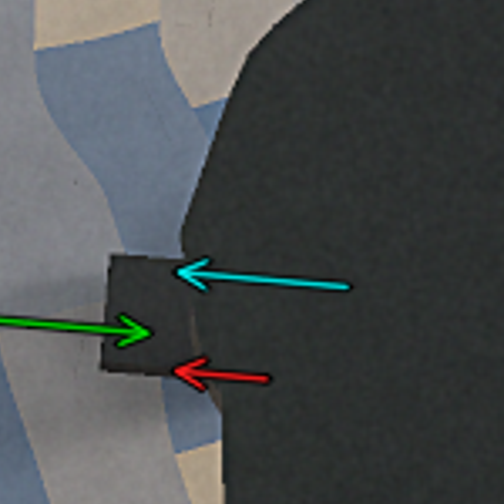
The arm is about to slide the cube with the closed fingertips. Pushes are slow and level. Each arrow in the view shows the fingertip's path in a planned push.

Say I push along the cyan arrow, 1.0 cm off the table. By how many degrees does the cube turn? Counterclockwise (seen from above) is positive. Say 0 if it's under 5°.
28
